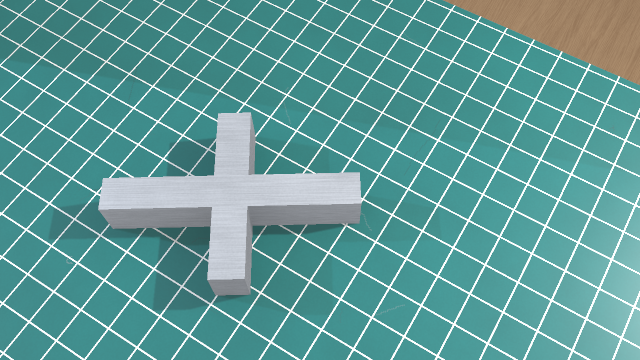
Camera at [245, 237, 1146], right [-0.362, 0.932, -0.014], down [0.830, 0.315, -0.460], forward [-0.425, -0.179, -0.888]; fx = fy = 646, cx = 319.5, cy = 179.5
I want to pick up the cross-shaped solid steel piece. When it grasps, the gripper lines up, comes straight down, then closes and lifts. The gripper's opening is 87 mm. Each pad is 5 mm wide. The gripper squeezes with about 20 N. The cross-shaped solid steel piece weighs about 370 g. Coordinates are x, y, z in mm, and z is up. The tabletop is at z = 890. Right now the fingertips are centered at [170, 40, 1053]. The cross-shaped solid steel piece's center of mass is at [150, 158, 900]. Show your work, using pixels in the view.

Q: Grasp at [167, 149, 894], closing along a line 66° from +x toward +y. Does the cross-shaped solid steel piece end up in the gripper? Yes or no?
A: Open fingertips: [138, 170] and [270, 306]
Their height above the table: 4 mm
Way in: clear.
The fingers overlap it by 15 mm from their tips.
Width at the pads: 62 mm
Once gripped, the pads press on it about 15° from head-on.
Weight: about 370 g
Center of mass: [233, 201], 19 mm horizontally from the middle of where it's gripped
The pads can hold that.
Answer: Yes
